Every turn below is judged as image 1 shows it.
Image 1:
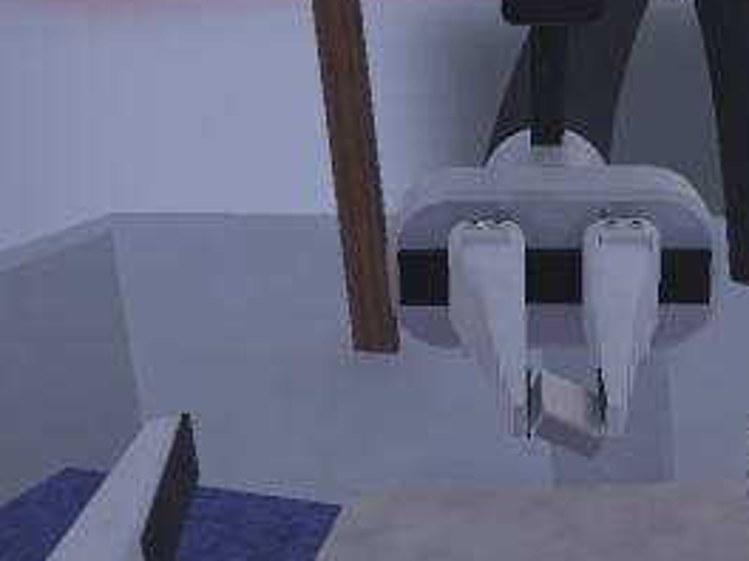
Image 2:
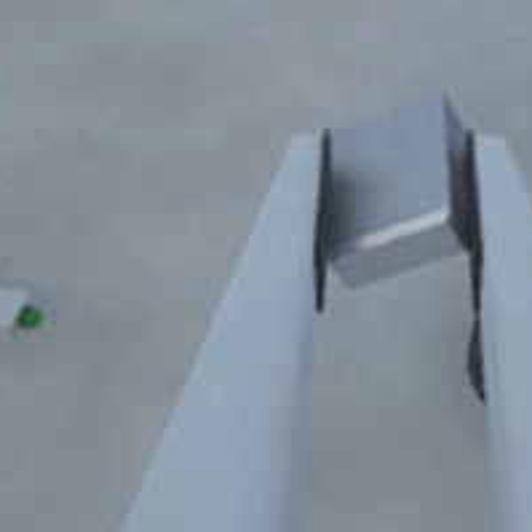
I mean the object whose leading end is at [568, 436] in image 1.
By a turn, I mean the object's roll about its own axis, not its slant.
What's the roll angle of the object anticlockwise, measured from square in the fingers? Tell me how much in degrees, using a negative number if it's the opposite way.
-25

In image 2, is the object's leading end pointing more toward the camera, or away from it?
away
